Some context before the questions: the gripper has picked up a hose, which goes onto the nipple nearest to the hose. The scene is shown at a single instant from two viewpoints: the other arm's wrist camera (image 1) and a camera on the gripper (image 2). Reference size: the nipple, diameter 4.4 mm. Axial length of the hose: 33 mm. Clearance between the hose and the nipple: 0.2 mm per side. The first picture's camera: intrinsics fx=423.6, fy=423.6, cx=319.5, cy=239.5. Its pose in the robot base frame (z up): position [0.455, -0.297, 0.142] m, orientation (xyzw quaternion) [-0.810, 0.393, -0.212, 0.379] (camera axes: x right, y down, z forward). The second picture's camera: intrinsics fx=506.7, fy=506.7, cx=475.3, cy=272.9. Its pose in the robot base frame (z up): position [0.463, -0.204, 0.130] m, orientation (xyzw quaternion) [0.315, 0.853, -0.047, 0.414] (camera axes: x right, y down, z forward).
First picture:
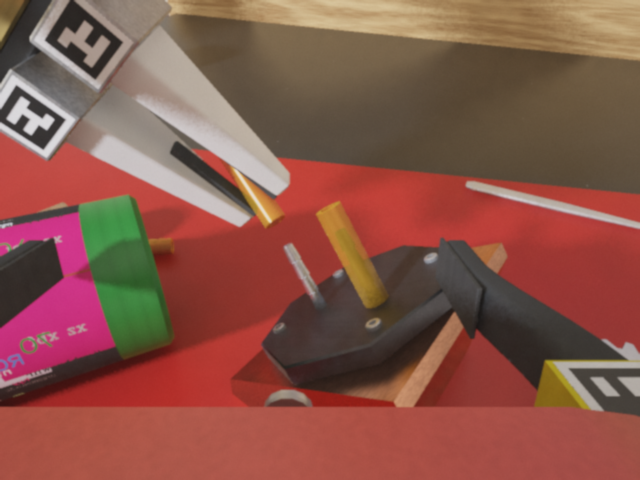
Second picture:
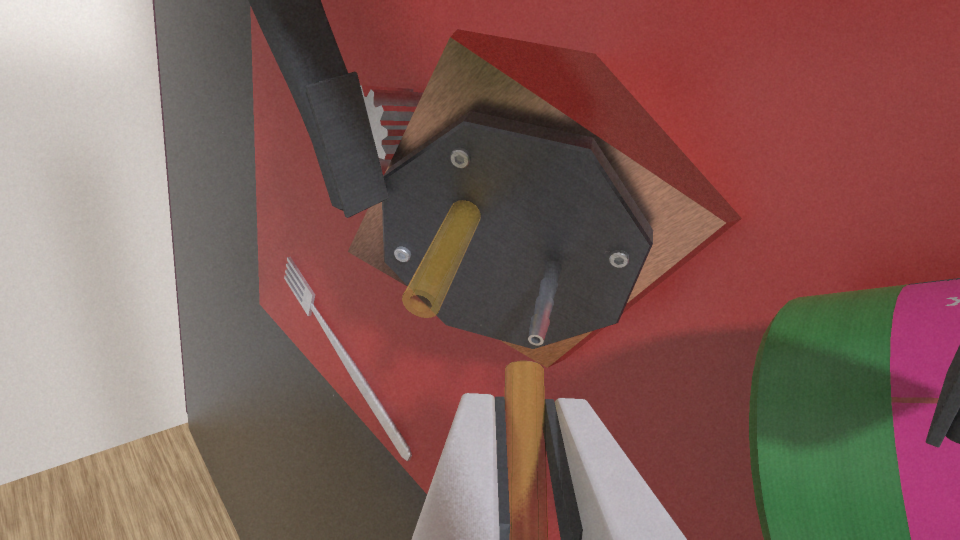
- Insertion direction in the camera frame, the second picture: [0.26, -0.64, 0.72]
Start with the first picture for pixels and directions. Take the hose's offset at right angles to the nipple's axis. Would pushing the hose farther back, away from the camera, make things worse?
No
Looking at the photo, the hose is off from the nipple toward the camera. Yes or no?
Yes
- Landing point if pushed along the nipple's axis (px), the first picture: [288, 245]
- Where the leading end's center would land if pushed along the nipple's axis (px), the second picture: [532, 336]
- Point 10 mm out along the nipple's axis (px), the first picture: [273, 219]
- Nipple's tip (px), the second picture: [535, 340]
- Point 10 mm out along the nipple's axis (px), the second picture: [527, 375]
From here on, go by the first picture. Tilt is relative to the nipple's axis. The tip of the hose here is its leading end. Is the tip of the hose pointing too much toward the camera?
Yes
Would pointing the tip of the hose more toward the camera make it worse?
Yes
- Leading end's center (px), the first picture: [275, 222]
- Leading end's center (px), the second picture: [524, 367]
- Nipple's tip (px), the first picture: [287, 245]
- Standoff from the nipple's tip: 9 mm
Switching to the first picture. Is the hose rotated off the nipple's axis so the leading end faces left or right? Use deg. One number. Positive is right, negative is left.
5
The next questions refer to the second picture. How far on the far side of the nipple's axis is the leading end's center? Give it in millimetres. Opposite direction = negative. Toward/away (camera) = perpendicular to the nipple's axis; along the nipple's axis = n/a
-1
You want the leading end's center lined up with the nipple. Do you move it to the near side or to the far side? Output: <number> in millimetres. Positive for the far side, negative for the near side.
1
